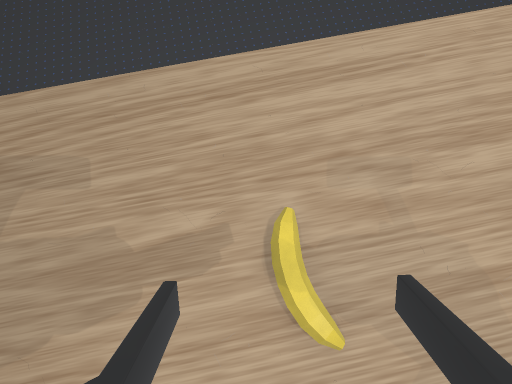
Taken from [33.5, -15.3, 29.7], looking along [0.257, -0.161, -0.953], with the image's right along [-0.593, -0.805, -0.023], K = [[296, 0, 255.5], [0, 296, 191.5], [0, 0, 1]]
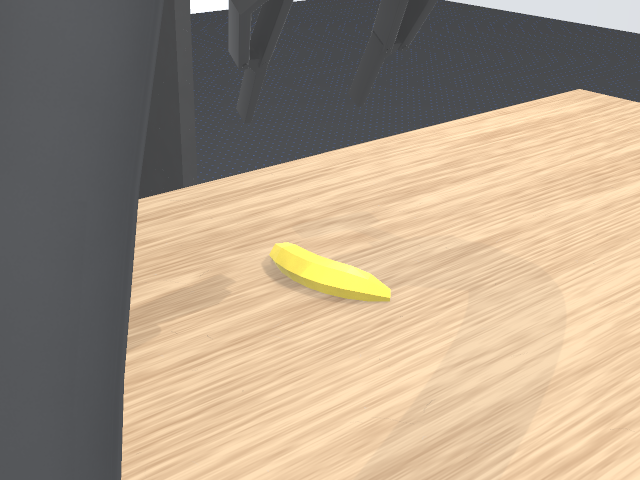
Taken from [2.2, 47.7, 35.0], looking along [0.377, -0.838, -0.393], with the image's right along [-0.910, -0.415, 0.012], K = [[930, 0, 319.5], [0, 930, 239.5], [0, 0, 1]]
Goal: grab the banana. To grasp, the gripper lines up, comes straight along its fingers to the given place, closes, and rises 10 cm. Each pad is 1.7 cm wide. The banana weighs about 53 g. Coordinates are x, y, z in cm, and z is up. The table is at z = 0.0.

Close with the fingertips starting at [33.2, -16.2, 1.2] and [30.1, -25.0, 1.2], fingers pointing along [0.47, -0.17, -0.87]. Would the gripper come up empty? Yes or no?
No

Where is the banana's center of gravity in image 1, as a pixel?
[297, 278]
